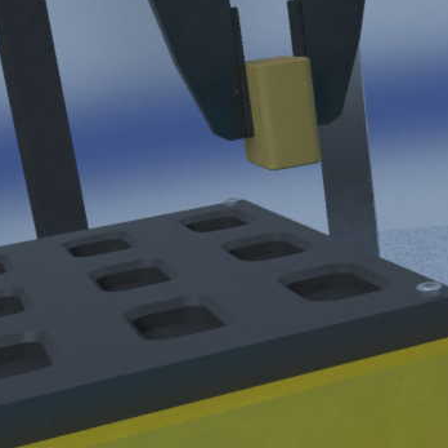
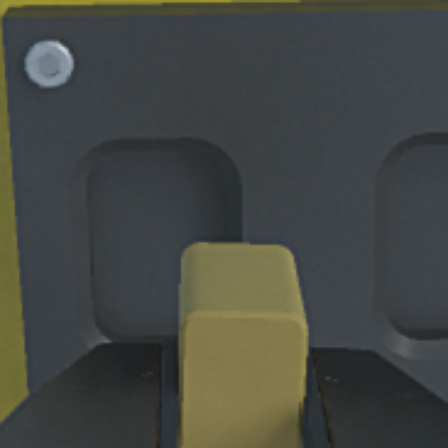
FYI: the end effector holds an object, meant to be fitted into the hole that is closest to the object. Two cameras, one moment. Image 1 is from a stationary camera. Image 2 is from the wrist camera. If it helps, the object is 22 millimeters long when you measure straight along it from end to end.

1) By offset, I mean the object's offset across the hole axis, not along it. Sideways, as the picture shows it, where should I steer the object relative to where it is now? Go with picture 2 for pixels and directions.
Further left
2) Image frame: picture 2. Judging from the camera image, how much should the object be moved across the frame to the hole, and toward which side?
9.0 mm toward the left
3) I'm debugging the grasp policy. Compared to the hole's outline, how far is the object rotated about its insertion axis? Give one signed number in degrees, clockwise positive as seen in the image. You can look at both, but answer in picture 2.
3°
